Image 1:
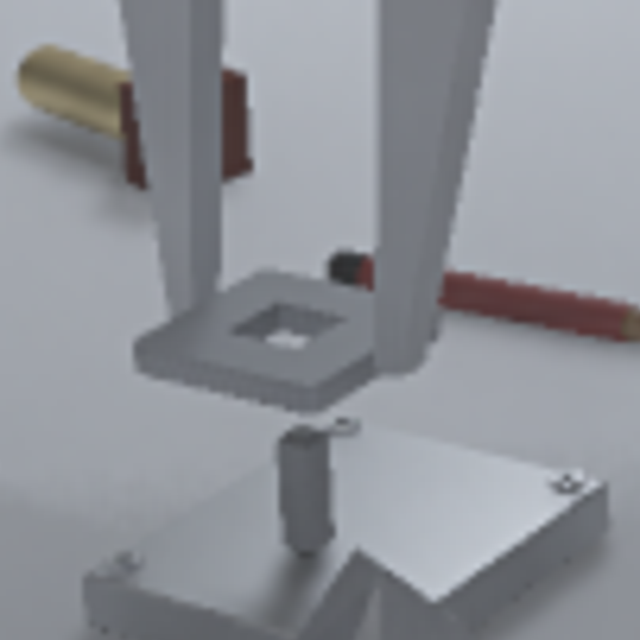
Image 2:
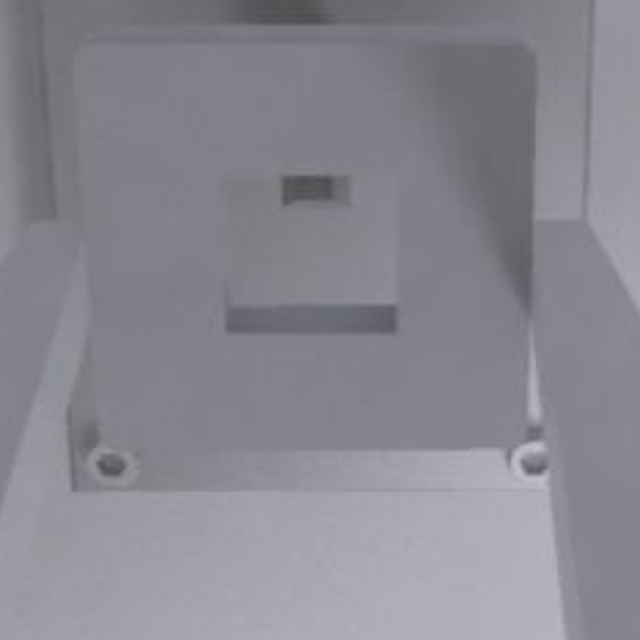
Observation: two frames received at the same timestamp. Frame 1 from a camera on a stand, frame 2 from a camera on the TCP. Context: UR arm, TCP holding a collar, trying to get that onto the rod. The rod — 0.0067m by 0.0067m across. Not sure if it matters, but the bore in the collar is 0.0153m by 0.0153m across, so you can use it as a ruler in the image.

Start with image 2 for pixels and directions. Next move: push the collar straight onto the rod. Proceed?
Yes. It's lined up and straight, so guide it straight on.
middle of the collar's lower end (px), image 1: (289, 355)
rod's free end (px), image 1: (301, 429)
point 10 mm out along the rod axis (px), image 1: (298, 377)
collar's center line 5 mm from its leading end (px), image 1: (287, 328)
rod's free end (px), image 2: (314, 183)
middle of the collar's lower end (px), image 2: (312, 229)
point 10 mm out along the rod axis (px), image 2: (309, 224)
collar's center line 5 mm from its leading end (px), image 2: (310, 252)
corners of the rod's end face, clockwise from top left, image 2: (295, 166), (332, 166), (333, 200), (296, 200)
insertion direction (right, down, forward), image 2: [-0.02, -0.35, 0.94]
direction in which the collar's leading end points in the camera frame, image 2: [-0.02, -0.35, 0.94]
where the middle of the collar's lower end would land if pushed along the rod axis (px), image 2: (320, 169)
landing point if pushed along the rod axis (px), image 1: (294, 432)
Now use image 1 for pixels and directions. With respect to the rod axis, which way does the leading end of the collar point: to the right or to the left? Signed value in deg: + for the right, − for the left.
0
